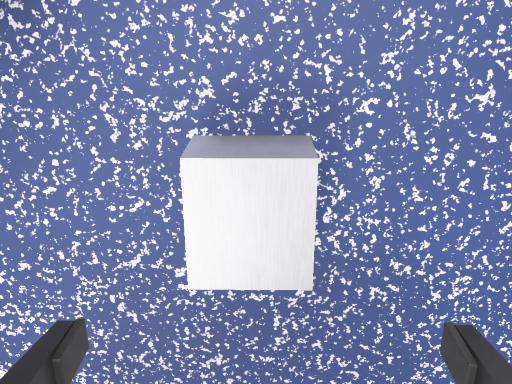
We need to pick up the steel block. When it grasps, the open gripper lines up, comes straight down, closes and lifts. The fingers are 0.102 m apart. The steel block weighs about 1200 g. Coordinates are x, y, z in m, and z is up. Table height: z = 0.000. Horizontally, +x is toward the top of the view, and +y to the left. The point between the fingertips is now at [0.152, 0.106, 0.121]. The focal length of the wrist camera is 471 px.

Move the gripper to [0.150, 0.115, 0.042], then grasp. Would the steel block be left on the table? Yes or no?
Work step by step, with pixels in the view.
Open fingertips: [129, 225] and [358, 227]
Their height above the table: 0.042 m
Way in: clear.
Between the pads: nothing. They close 0.003 m short of it.
Answer: Yes

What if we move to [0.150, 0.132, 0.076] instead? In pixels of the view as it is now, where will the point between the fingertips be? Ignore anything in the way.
[195, 263]

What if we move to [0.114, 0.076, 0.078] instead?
[339, 347]

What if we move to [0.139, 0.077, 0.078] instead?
[340, 293]

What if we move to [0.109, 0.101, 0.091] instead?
[275, 379]

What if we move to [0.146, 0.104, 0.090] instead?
[269, 292]

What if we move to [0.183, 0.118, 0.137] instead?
[211, 269]

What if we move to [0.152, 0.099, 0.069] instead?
[282, 250]

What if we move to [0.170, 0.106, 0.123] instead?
[263, 284]
